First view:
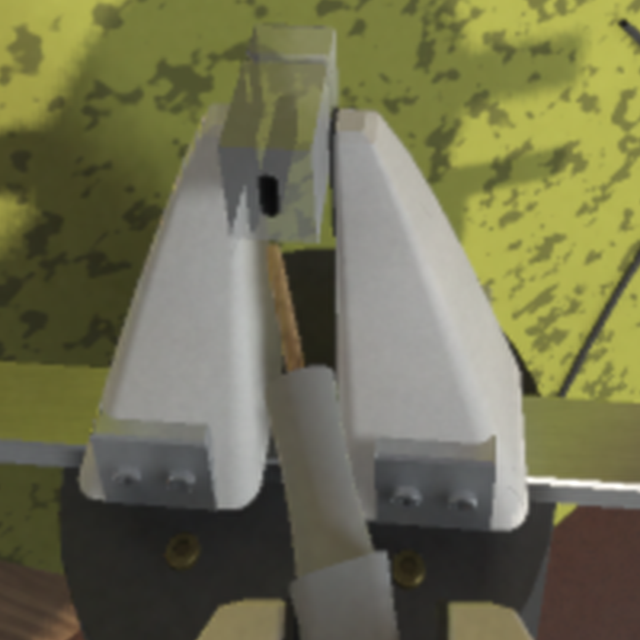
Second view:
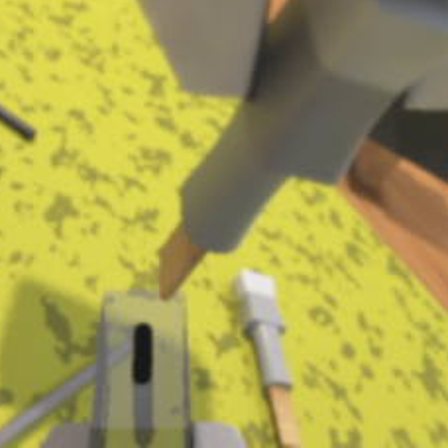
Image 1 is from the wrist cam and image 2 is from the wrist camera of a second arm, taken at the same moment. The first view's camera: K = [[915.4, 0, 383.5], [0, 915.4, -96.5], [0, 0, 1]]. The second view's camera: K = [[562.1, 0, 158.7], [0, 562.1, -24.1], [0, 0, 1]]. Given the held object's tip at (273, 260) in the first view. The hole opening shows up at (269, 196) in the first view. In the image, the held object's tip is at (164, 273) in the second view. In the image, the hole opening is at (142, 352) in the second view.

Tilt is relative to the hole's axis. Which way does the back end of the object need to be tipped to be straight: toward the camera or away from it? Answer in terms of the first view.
The back end needs to be tipped toward the camera.
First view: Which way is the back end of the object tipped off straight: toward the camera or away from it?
The back end is tipped away from the camera.
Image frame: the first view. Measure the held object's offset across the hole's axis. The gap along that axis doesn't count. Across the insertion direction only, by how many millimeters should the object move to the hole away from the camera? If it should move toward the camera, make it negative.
+3.0 mm
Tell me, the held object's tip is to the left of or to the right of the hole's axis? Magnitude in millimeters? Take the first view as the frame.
Right, 2.0 mm
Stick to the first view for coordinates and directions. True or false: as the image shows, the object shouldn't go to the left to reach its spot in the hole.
False
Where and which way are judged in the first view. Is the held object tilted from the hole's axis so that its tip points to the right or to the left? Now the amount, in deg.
Left, 21 degrees
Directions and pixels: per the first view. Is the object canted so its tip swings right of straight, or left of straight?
Left
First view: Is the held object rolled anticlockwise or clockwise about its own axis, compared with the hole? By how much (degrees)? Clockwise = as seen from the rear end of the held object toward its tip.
0 degrees
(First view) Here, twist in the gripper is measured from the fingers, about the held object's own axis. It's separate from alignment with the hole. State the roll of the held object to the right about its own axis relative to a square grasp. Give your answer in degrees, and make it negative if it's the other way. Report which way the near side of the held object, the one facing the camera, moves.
1
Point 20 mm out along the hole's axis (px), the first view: (232, 357)
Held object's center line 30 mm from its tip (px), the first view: (341, 596)
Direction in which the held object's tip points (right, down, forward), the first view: [-0.27, -0.62, 0.74]
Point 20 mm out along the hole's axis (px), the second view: (140, 235)
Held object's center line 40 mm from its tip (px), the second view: (353, 20)
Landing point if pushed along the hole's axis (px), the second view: (164, 330)
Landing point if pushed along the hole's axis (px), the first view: (289, 182)
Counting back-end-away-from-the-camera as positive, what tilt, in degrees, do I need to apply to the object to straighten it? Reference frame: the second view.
10 degrees
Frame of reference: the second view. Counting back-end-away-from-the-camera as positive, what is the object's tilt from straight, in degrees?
-10 degrees
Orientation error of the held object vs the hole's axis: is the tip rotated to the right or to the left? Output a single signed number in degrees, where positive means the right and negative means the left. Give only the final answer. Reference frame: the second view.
-20
